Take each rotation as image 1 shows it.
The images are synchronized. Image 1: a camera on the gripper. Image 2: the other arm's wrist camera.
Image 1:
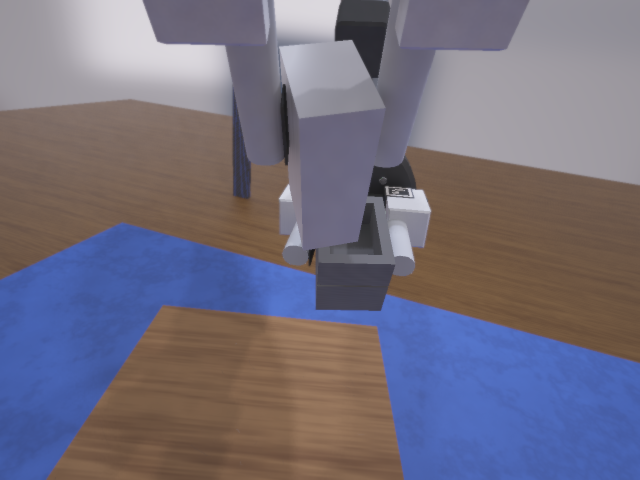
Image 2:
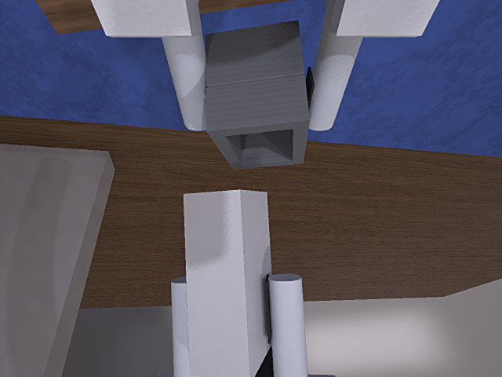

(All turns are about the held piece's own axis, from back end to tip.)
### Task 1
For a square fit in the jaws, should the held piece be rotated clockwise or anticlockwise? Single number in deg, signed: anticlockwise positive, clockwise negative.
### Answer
-12
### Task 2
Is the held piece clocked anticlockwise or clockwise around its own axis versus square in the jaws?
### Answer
Anticlockwise
